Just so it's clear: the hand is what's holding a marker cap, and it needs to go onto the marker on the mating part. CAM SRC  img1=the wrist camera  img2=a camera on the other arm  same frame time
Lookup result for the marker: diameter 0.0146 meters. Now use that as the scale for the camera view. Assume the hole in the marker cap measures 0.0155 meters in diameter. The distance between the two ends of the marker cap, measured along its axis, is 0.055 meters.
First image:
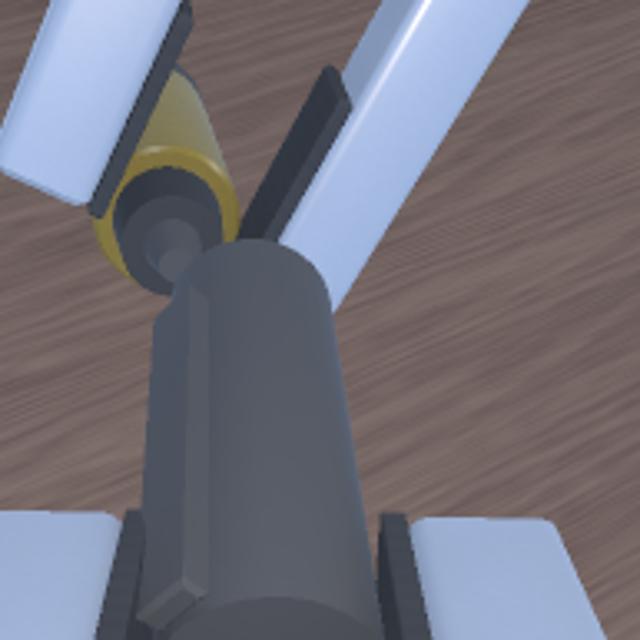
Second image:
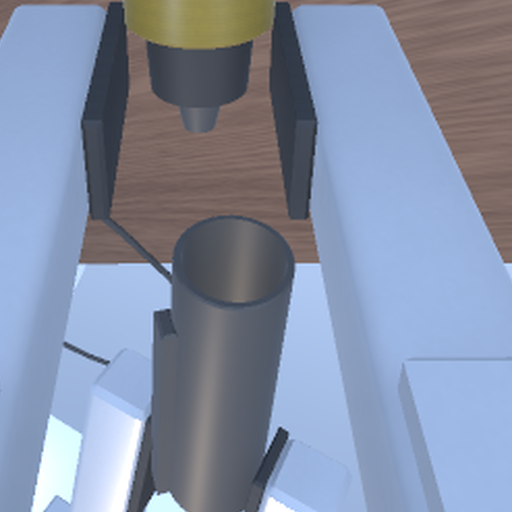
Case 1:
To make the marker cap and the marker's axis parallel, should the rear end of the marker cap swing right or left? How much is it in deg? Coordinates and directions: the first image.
Right, 7°
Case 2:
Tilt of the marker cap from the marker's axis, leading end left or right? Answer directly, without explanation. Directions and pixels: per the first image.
Right
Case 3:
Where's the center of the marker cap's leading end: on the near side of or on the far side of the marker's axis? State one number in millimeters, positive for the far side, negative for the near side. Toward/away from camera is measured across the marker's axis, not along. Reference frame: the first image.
-0.3
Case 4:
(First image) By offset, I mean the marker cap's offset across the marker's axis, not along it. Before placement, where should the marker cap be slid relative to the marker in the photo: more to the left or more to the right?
It should be slid more to the left.
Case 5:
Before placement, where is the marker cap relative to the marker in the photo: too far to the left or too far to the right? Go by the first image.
It's too far to the right.
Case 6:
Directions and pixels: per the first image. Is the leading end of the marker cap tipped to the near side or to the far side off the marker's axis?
Near side
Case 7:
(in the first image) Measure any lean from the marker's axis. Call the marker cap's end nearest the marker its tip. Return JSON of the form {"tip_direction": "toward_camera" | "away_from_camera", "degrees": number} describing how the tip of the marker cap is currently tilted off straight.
{"tip_direction": "toward_camera", "degrees": 4}
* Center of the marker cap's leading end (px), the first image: (250, 313)
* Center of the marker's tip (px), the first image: (176, 266)
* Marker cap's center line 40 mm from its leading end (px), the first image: (263, 550)
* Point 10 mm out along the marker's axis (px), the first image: (183, 298)
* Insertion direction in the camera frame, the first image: [-0.14, -0.58, 0.80]
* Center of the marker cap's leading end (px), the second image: (234, 258)
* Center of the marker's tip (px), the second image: (199, 125)
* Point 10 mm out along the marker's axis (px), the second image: (199, 184)
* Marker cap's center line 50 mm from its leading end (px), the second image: (214, 452)
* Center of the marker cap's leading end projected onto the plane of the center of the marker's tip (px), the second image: (236, 142)
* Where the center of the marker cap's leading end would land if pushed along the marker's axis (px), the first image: (230, 249)
